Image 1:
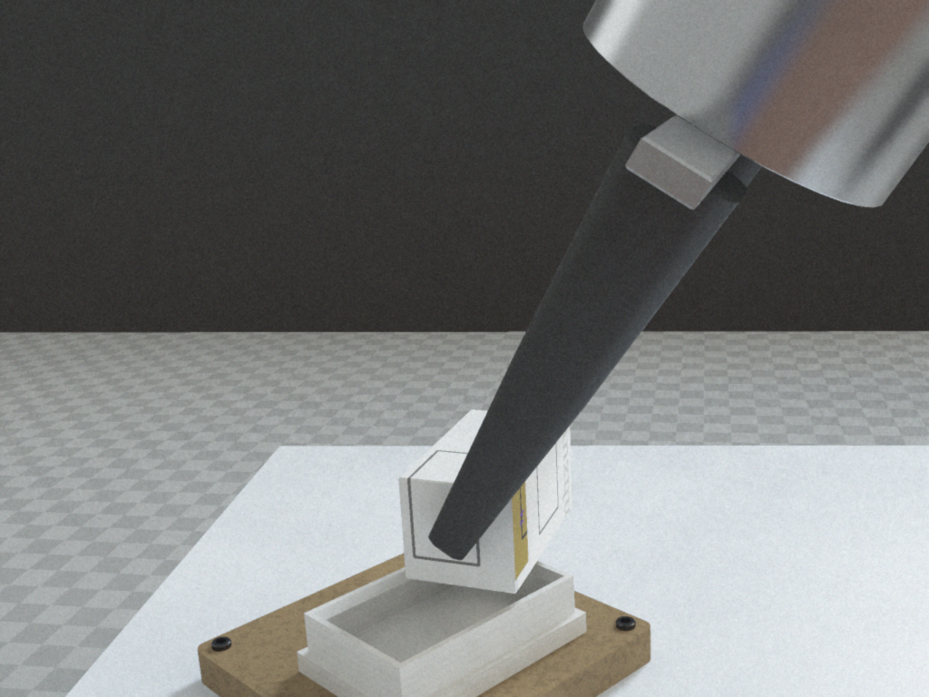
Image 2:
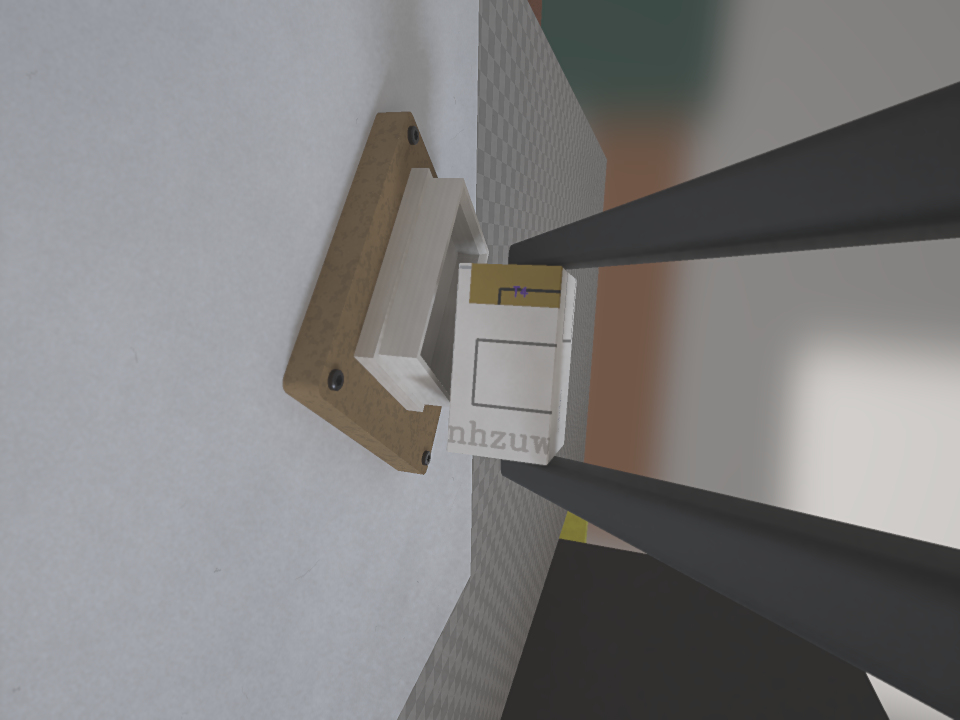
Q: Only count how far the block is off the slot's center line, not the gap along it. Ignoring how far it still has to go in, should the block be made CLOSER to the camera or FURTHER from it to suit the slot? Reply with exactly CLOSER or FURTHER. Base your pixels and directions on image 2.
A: FURTHER
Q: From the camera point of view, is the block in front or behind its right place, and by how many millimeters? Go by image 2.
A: In front, 8.3 mm
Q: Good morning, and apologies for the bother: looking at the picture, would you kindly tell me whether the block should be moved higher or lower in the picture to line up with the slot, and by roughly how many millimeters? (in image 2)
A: Higher, by 17.2 mm
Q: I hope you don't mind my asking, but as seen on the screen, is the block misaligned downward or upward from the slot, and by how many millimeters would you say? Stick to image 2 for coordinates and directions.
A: Downward, 17.2 mm
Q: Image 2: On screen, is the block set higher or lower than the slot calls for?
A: lower
